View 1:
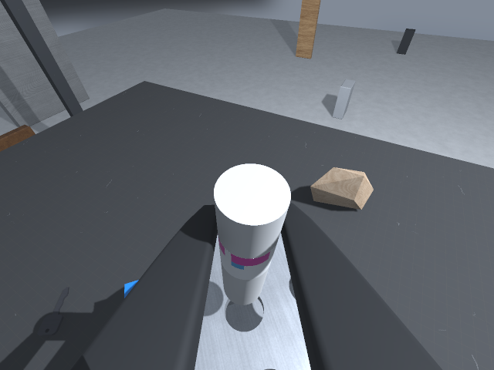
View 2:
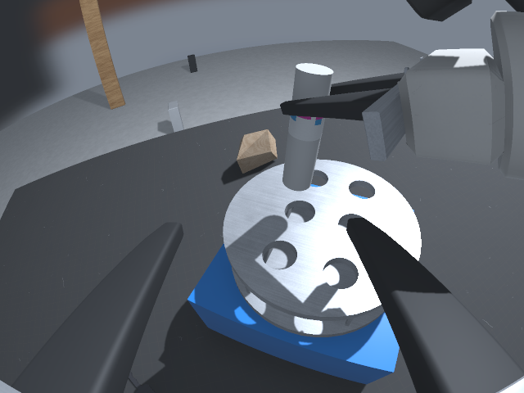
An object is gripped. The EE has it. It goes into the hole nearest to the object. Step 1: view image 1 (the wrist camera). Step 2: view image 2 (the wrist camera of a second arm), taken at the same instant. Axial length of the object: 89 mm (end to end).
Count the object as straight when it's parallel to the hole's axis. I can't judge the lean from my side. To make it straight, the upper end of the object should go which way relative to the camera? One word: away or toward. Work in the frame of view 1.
away
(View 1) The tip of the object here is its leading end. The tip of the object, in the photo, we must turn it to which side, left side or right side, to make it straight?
right
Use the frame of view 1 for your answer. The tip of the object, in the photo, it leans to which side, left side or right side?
left
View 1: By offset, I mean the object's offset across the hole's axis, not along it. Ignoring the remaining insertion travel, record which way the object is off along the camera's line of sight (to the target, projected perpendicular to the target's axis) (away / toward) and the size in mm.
Away, 4.3 mm
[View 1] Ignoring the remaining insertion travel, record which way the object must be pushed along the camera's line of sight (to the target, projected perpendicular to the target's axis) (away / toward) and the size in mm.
Toward, 4.3 mm
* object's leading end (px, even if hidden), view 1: (242, 284)
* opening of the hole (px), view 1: (244, 309)
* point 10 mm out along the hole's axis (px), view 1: (243, 304)
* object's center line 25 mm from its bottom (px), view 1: (244, 269)
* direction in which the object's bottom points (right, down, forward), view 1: [-0.04, 0.63, 0.78]
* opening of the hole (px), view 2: (299, 211)
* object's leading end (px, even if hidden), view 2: (296, 182)
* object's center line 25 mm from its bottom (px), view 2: (301, 155)
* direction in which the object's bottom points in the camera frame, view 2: [-0.05, 0.70, 0.71]
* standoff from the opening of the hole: 29.6 mm
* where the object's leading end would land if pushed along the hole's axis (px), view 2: (295, 208)
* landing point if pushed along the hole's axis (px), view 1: (244, 302)
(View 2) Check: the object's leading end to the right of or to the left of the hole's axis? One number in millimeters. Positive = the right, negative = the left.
-3.5
